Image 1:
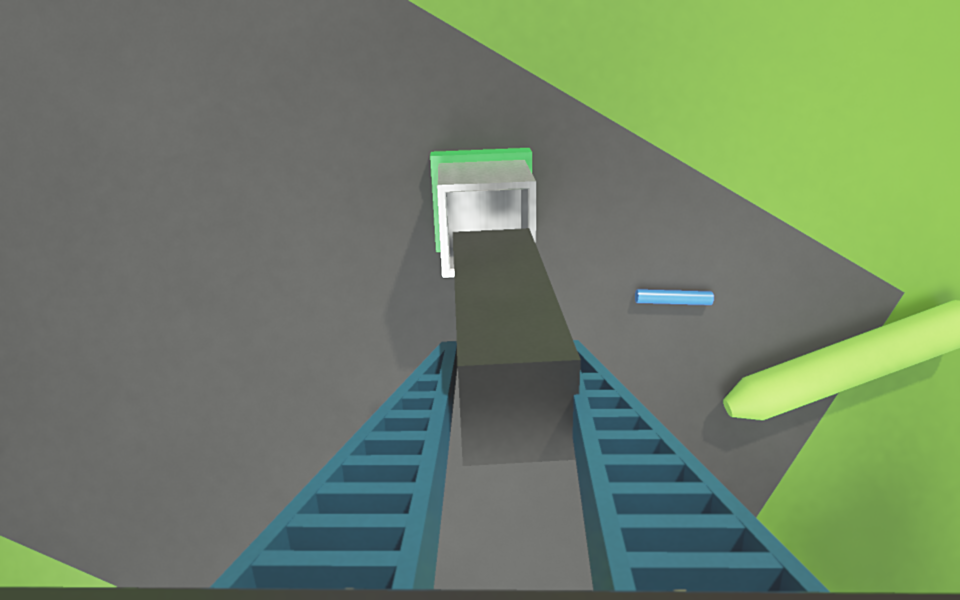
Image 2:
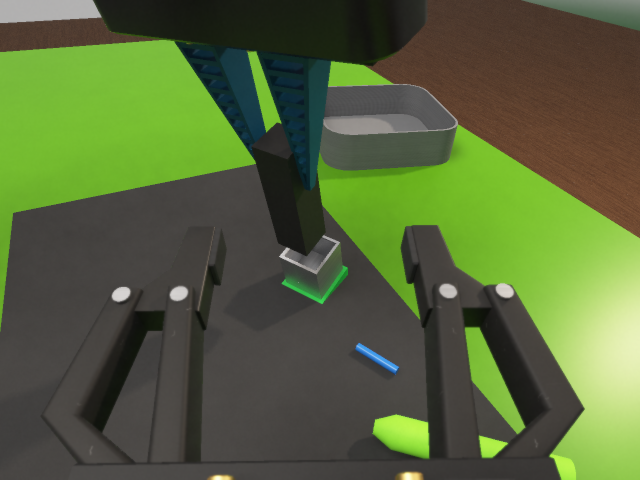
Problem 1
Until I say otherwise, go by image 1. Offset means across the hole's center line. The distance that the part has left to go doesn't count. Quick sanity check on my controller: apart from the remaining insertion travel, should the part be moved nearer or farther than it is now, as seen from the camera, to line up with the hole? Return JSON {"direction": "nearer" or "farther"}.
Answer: {"direction": "nearer"}

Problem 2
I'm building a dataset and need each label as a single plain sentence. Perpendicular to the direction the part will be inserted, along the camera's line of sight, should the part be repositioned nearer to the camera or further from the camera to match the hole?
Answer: It should be repositioned nearer to the camera.

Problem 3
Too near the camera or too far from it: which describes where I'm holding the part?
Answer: Too far from it.
